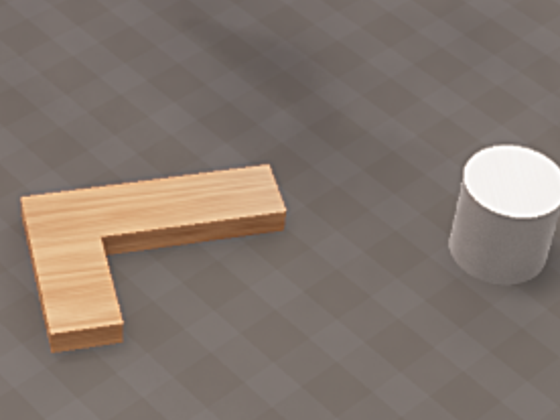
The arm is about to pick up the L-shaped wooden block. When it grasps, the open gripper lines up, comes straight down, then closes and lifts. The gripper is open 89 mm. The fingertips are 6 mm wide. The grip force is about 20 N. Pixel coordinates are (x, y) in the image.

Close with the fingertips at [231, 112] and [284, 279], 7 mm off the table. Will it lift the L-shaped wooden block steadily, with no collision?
Yes.
